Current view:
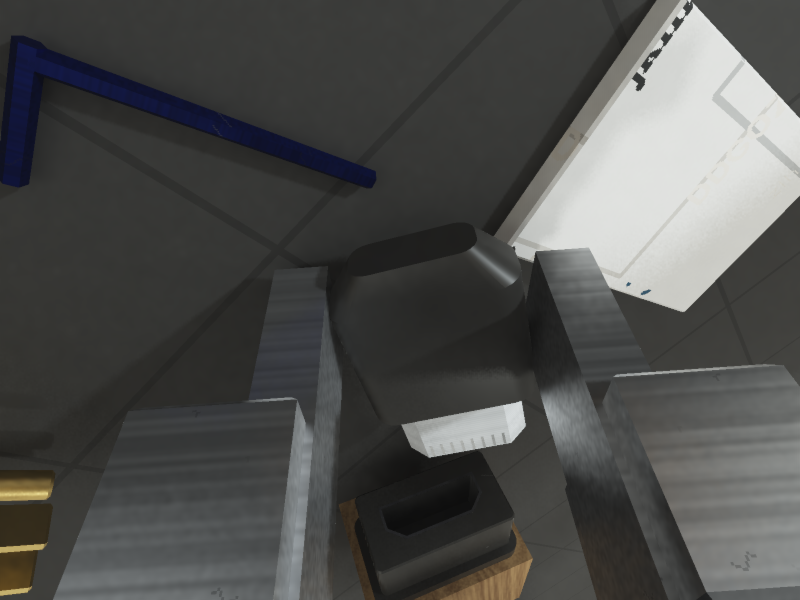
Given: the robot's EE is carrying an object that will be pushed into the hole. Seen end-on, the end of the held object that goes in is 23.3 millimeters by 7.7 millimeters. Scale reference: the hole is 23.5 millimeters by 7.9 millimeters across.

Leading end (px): [467, 434]
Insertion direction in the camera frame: [0.06, 0.72, 0.69]
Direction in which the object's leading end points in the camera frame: [0.26, 0.74, 0.62]
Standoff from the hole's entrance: 27.9 mm
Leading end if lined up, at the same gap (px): [430, 446]
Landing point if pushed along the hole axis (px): [463, 495]

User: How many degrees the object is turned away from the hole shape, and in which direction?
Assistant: 18° clockwise

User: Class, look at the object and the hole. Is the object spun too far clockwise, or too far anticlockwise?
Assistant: clockwise

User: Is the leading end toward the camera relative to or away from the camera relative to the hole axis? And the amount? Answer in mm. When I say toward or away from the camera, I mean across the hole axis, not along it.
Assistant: Away, 3.1 mm

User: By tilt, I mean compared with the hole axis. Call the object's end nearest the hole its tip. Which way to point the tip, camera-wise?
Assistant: Away from the camera.
